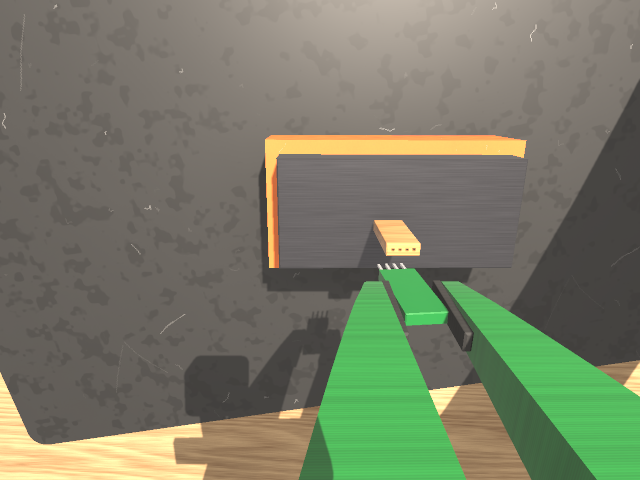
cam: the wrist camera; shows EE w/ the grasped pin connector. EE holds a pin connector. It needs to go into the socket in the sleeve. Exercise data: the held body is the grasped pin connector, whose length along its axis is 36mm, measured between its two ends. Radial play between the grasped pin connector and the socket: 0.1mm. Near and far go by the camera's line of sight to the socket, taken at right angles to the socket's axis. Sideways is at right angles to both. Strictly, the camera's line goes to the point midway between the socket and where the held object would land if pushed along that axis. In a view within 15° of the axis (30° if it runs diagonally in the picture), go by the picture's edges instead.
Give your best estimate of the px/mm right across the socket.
2.8

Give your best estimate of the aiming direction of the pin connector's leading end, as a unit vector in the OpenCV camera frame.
[-0.10, -0.33, 0.94]

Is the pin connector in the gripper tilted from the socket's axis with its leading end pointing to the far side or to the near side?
Near side

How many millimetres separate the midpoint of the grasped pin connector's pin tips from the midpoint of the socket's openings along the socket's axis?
14 mm

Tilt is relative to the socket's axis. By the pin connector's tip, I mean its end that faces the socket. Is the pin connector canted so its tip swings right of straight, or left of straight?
Left

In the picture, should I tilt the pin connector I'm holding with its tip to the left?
No

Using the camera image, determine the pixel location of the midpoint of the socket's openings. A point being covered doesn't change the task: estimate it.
(403, 250)

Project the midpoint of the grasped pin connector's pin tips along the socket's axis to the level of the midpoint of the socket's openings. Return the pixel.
(382, 250)

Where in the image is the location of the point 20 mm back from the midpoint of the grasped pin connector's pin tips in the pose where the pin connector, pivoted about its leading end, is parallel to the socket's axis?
(402, 290)

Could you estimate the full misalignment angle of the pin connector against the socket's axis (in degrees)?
5°
